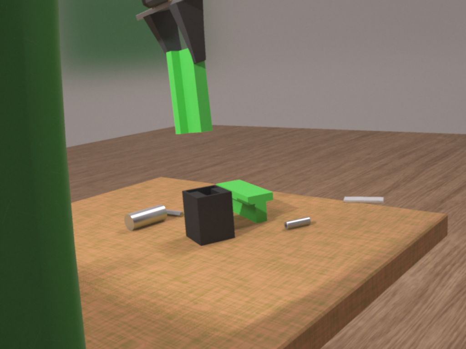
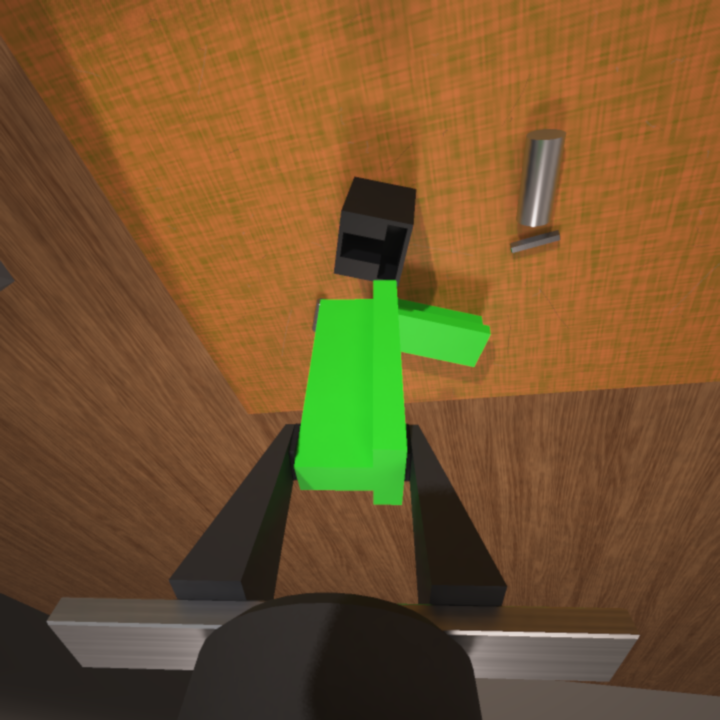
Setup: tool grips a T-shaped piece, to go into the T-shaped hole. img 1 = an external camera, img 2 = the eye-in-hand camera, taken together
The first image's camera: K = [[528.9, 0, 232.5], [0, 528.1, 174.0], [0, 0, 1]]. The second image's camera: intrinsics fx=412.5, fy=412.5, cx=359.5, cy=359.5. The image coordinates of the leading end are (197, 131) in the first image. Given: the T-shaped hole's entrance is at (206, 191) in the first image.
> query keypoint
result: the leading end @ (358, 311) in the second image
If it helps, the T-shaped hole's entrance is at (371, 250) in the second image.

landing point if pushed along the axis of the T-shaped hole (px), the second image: (373, 244)

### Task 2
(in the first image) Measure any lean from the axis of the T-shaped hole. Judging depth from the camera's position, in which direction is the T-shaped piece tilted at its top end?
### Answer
Away from the camera's position

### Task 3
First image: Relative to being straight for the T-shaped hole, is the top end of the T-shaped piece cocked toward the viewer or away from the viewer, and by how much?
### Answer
Away from the viewer, 6°
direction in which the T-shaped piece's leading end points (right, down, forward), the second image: [0.03, -0.70, 0.71]
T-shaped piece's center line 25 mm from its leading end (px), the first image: (195, 109)

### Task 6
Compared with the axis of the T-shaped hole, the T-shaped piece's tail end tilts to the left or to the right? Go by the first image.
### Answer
left
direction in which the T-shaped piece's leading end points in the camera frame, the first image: [0.11, 0.99, 0.12]

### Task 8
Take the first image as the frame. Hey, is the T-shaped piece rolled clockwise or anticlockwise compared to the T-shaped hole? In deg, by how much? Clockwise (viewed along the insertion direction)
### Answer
10 deg anticlockwise

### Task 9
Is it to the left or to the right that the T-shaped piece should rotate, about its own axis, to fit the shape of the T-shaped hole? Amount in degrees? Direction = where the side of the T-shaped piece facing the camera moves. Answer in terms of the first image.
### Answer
10 deg left

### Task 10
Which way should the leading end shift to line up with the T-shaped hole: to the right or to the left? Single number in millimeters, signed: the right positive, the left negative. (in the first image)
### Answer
4.3

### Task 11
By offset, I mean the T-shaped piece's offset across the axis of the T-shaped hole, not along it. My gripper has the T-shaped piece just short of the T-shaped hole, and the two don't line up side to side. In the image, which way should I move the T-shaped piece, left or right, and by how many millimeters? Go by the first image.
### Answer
Right, 4.3 mm

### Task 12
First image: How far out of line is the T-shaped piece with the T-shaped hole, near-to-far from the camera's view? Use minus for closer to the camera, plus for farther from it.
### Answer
-1.3 mm

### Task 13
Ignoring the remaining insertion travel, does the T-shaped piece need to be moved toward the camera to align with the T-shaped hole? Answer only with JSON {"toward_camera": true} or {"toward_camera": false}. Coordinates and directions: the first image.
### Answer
{"toward_camera": false}
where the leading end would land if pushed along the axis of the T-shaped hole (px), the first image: (202, 191)
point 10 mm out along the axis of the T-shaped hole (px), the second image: (369, 258)
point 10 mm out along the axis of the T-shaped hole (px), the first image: (205, 182)
